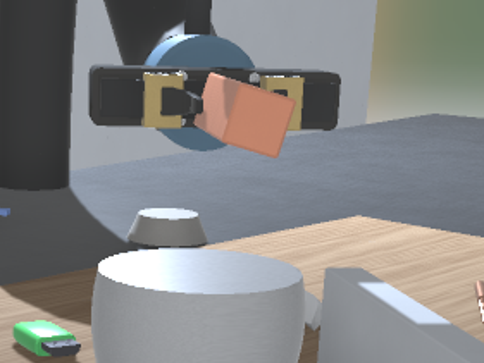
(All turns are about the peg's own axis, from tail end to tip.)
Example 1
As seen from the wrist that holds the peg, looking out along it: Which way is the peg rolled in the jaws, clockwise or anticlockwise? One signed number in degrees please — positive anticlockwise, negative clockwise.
15
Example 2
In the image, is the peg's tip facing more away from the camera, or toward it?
toward
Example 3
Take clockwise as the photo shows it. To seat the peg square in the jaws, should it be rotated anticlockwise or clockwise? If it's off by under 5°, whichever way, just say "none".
anticlockwise
